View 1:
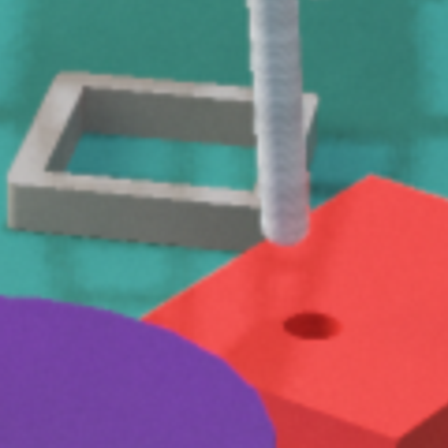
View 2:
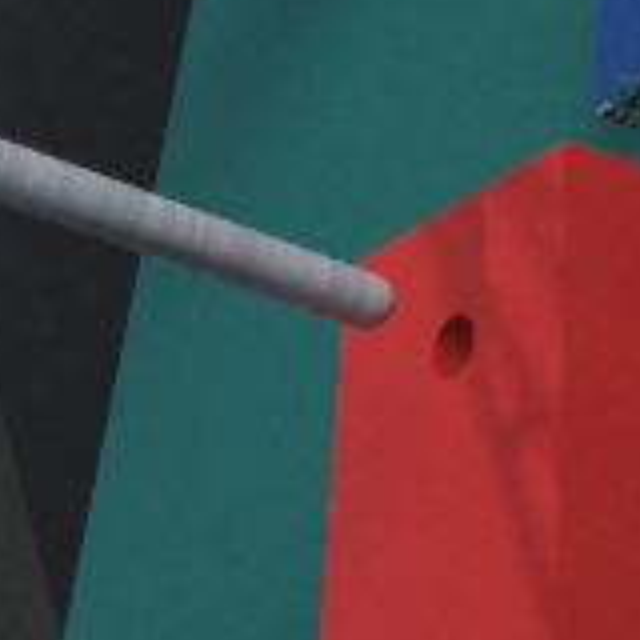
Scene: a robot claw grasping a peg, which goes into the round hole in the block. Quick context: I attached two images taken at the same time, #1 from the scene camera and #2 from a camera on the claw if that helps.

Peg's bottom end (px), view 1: (287, 244)
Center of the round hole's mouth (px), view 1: (312, 326)
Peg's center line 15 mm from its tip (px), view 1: (279, 111)
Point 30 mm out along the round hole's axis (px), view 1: (319, 59)
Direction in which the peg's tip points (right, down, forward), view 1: [0.08, 0.96, 0.28]
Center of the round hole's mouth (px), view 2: (452, 347)
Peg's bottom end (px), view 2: (388, 310)
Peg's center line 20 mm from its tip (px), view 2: (185, 237)
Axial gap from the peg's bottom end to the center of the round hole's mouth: 8 mm
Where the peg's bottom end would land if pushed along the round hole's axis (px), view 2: (475, 334)
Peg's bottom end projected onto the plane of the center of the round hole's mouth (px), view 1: (285, 317)
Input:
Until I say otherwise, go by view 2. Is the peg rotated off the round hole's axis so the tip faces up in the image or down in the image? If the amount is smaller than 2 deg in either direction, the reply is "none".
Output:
Down
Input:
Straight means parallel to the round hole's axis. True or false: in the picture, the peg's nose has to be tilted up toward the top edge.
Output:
True
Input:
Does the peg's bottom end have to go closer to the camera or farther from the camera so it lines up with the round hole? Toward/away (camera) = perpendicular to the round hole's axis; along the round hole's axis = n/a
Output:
Farther
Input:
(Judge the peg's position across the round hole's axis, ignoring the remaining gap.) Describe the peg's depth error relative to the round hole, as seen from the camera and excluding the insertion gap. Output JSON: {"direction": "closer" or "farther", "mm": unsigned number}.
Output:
{"direction": "closer", "mm": 3}
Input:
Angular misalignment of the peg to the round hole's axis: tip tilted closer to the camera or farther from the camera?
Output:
Farther
